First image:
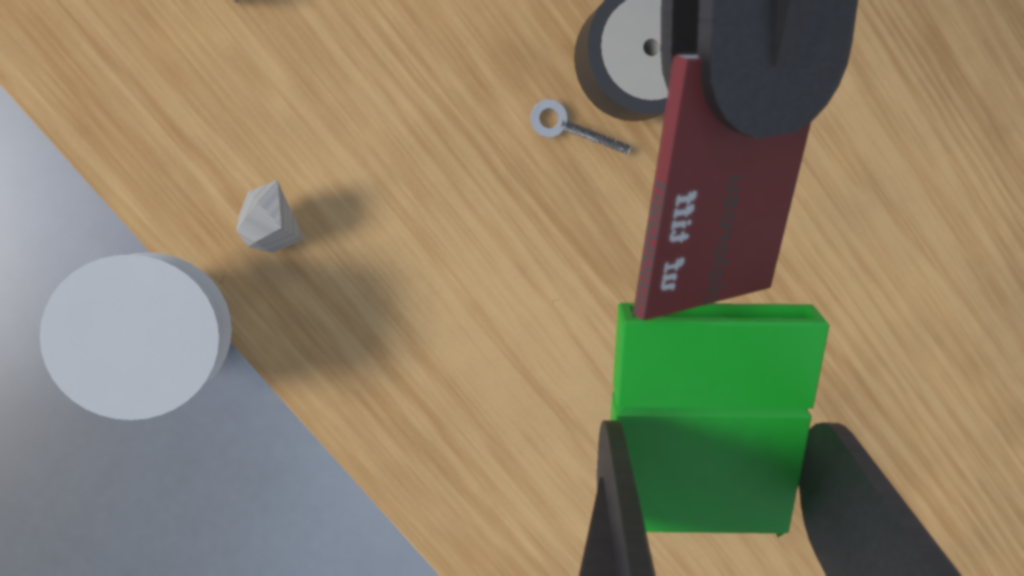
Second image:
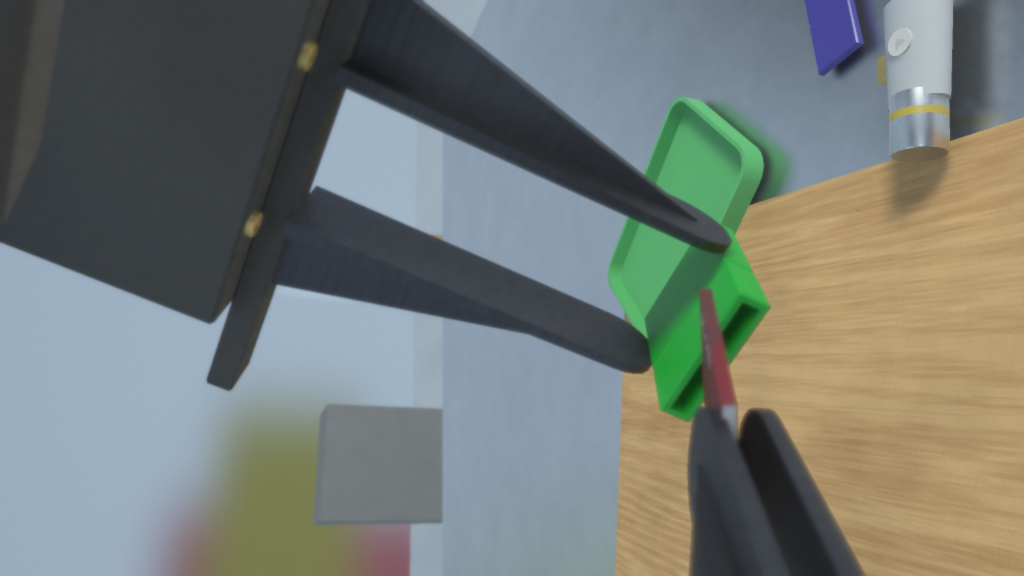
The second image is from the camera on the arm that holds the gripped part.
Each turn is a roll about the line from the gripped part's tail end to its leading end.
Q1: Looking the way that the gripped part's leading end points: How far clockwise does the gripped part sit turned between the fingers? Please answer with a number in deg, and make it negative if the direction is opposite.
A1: -9

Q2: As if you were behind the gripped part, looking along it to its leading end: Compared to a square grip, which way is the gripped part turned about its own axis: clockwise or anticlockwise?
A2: Anticlockwise

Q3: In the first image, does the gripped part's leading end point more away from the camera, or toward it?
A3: Away
